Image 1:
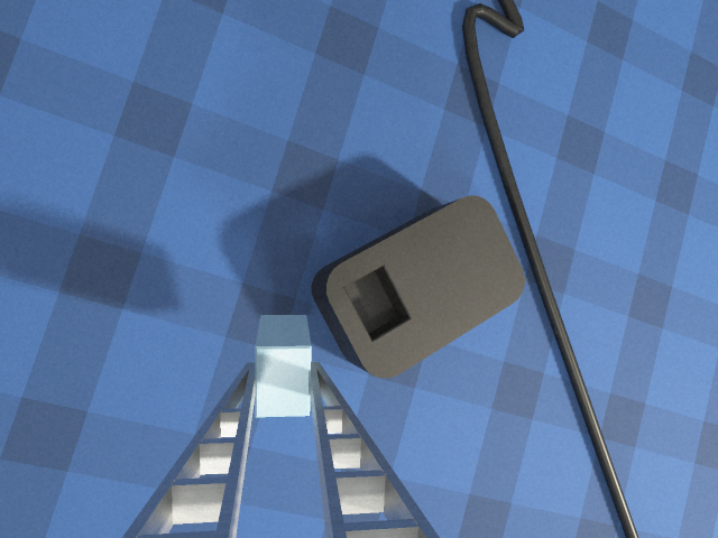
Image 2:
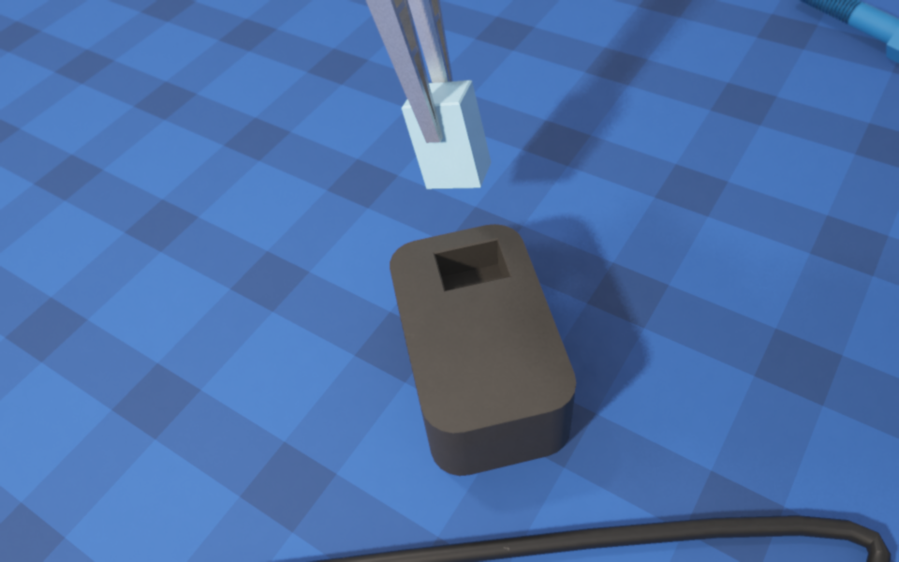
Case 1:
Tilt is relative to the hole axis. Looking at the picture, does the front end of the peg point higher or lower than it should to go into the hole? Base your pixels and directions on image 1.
higher
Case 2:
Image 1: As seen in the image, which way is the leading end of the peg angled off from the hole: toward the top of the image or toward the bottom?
top
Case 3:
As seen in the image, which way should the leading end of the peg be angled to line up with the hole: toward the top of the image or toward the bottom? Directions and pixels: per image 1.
bottom
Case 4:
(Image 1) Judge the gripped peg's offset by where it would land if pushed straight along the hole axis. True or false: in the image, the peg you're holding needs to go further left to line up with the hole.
False
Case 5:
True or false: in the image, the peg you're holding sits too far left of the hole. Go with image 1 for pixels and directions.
True
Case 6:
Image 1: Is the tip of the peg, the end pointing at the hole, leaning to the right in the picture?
Yes
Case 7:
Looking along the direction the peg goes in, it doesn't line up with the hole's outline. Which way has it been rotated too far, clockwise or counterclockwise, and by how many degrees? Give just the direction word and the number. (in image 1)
clockwise 28
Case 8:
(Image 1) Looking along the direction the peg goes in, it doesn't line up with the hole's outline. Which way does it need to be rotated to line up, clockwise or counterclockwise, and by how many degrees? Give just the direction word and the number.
counterclockwise 28
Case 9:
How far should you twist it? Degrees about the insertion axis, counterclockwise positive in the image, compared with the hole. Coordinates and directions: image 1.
+28
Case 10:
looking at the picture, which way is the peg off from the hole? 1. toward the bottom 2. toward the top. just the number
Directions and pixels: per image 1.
1
